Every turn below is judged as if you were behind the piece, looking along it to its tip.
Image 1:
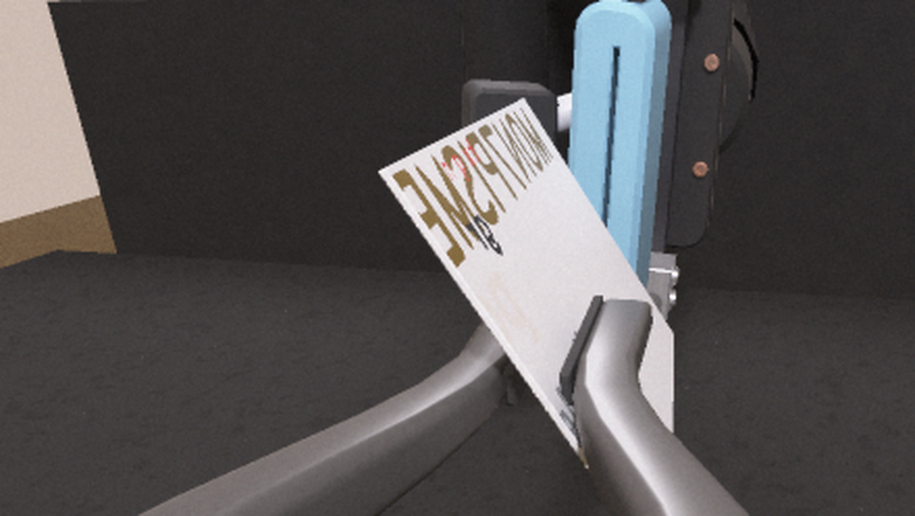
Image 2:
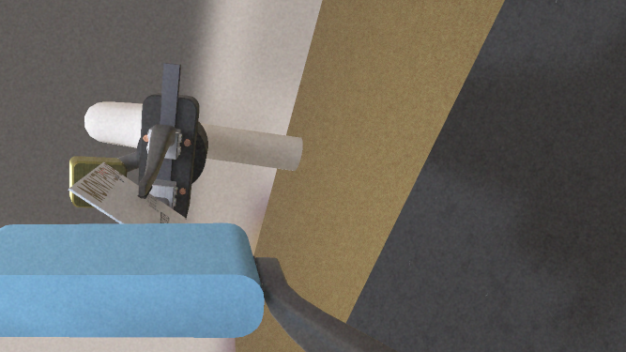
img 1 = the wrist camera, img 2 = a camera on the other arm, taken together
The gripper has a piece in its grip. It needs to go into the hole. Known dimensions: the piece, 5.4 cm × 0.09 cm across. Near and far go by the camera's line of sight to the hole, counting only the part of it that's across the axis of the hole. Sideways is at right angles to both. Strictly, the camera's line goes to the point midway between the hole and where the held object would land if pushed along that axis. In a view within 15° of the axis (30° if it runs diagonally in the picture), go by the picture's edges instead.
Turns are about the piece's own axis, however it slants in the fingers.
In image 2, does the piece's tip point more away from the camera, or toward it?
toward
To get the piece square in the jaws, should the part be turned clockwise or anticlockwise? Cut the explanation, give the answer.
clockwise
